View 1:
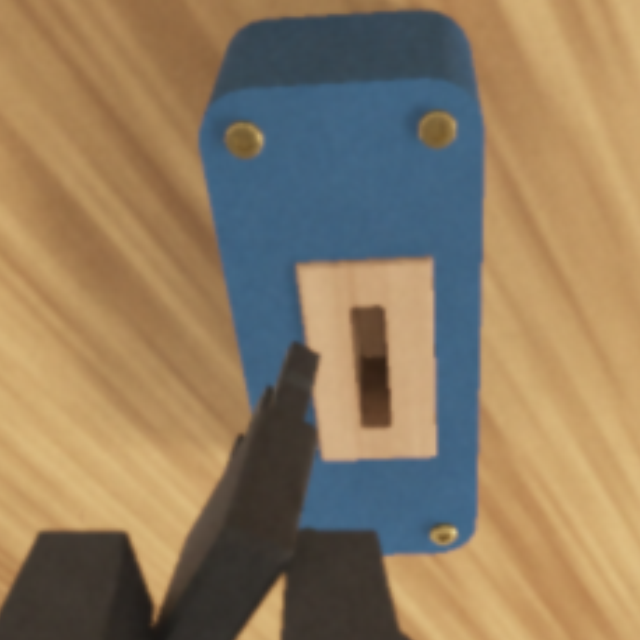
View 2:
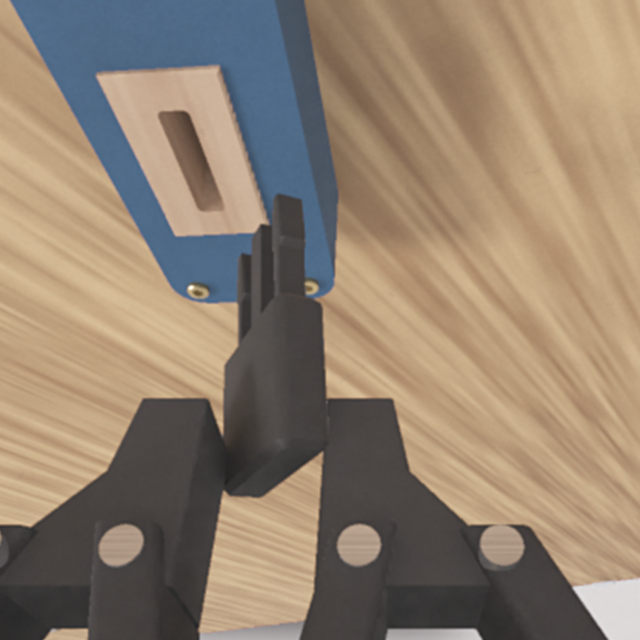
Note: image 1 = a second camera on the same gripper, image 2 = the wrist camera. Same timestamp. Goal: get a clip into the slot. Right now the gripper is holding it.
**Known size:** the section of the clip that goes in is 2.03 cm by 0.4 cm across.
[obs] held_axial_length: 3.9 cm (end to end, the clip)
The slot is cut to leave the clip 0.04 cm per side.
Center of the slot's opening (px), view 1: (371, 370)
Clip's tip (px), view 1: (276, 400)
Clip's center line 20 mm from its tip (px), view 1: (245, 499)
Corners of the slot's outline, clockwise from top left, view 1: (348, 306), (385, 304), (393, 428), (359, 429)
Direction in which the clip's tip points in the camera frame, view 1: [0.08, -0.63, 0.78]
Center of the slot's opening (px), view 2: (194, 165)
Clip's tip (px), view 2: (268, 231)
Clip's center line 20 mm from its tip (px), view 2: (269, 347)
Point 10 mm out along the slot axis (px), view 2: (185, 213)
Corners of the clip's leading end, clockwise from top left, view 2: (277, 192), (303, 199), (261, 264), (237, 259)
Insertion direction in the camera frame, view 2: [-0.01, -0.87, 0.50]
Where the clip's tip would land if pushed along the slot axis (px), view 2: (273, 180)
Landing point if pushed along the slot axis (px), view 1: (282, 350)
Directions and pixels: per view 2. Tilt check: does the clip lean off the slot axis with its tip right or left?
Left
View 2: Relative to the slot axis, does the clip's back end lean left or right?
Right
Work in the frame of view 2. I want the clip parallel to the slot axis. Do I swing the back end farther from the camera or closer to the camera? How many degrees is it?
4° closer
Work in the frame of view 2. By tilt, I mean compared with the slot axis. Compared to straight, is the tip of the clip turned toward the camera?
Yes
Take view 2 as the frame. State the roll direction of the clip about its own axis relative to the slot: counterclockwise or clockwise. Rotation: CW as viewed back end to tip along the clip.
Clockwise
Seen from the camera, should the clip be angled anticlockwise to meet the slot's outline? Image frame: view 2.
Yes
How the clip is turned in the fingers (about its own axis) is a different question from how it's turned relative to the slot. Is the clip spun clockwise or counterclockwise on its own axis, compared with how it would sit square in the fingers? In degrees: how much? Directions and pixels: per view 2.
29° clockwise
